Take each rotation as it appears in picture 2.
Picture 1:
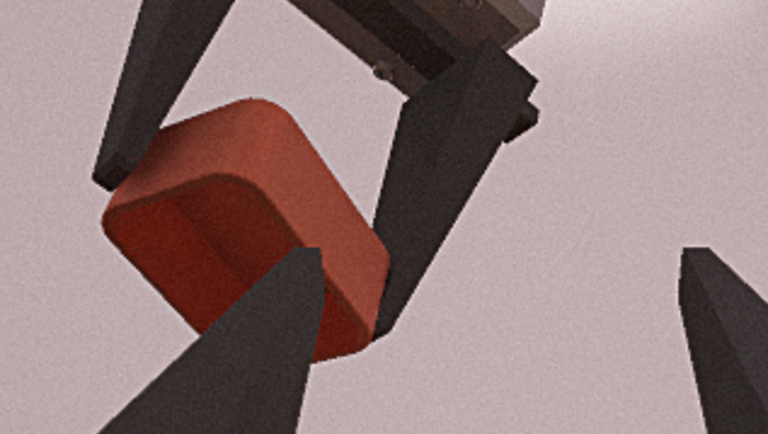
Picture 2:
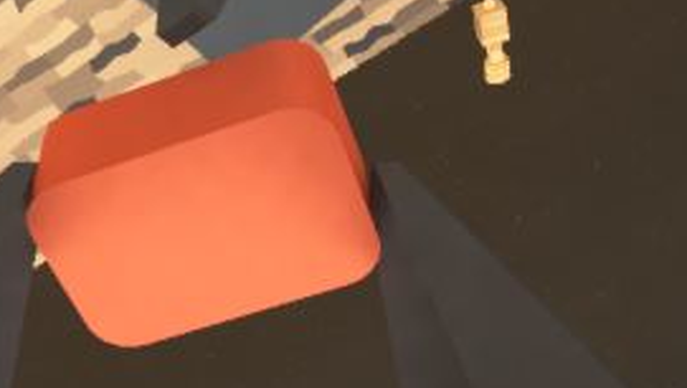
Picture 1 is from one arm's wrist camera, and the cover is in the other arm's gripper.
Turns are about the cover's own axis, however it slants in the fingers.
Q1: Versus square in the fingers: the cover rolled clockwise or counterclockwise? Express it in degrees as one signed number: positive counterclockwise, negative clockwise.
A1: 21.8
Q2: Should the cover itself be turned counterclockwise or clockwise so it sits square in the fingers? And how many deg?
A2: Clockwise, 21.8°
